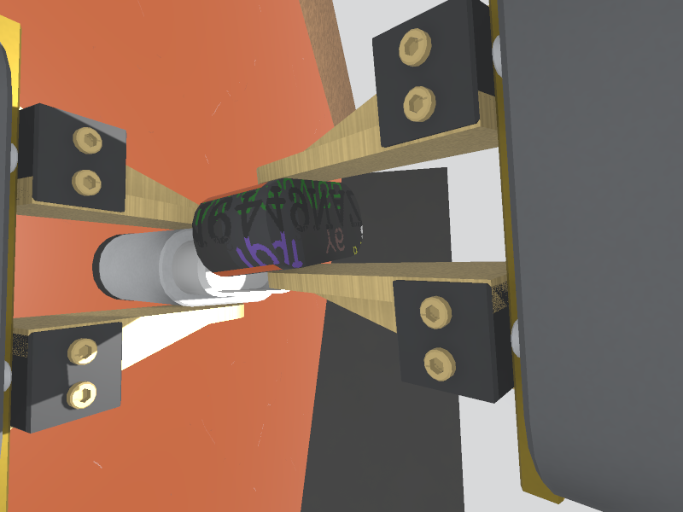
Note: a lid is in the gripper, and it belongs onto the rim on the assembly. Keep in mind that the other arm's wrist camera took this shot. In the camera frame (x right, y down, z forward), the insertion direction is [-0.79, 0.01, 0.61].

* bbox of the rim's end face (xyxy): [197, 238, 299, 296]
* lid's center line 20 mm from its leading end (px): [314, 222]
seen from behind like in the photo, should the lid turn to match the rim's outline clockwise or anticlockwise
clockwise
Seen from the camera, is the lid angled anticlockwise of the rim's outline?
Yes
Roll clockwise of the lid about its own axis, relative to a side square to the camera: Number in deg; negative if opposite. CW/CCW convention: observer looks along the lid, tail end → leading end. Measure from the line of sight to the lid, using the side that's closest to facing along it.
4
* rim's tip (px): [254, 267]
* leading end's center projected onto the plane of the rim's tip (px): [246, 234]
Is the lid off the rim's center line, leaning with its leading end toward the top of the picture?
no
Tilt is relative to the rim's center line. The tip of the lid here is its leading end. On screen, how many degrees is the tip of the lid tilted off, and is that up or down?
6°, down
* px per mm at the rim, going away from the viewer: 2.8
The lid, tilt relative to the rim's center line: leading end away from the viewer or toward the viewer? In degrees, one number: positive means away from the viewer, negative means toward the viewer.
-7
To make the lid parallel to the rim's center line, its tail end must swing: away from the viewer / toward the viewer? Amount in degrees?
toward, 7 degrees
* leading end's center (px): [254, 233]
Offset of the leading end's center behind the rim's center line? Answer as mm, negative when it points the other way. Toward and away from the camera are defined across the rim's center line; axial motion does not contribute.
-2
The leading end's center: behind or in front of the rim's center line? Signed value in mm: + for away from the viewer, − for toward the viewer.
-2
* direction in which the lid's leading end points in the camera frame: [-0.85, 0.11, 0.51]
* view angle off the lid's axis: 48 degrees
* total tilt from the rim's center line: 9 degrees
